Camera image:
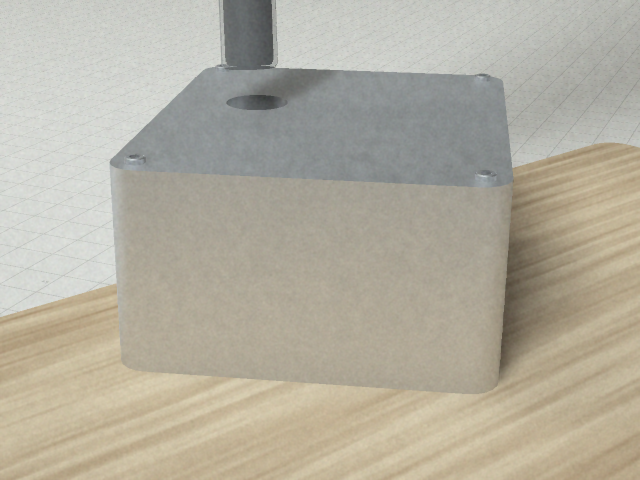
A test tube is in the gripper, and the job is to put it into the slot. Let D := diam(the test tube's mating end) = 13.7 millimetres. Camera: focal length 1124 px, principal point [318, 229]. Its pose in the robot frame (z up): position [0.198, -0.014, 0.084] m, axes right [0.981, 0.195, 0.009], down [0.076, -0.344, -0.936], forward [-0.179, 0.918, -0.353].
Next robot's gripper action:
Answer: Swing the test tube's top 8° towards the camera, pivoting on its bottom. Shift the test tube 1.7 mm right and 3.9 mm away from the camera. Then slide it straight in.
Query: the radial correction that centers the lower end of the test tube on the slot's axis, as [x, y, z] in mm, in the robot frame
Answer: [0.7, 4.2, 0.0]
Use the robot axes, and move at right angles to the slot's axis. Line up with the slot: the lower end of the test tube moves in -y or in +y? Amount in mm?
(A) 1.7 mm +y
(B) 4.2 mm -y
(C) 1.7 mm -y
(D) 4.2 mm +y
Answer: D
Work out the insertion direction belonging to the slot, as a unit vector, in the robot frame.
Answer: [0.00, 0.00, -1.00]
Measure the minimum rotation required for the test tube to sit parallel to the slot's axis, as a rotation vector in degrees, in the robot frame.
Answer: [7, 3, 0]
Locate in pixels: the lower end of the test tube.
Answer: [249, 67]
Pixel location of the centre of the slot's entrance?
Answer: [257, 102]
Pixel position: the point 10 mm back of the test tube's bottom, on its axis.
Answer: [248, 26]
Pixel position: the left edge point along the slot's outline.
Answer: [226, 102]
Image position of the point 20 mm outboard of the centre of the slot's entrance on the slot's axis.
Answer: [256, 21]
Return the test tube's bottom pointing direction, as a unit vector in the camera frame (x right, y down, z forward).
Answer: [0.02, 0.98, 0.22]
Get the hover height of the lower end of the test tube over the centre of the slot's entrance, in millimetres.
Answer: 9.5
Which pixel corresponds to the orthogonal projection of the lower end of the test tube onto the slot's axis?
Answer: [256, 64]
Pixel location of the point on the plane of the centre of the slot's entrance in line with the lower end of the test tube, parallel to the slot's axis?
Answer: [250, 106]
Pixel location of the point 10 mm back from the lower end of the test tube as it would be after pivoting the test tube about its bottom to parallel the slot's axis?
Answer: [249, 26]
